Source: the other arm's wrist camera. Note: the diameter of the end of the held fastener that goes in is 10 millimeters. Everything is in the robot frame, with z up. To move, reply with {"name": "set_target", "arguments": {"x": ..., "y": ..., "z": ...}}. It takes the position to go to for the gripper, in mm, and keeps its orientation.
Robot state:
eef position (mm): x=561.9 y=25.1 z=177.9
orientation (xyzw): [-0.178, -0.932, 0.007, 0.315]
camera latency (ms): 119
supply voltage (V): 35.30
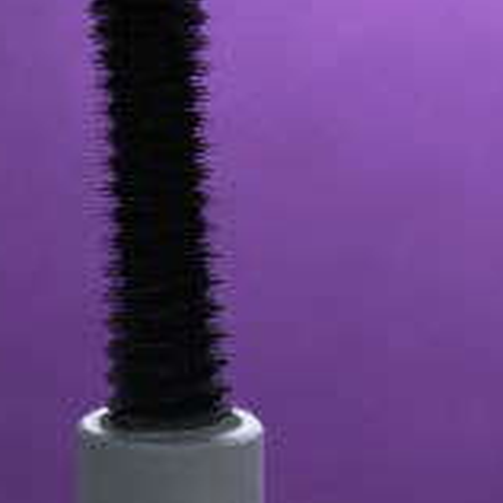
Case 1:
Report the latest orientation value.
[-0.178, -0.932, 0.007, 0.315]

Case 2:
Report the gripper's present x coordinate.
561.9
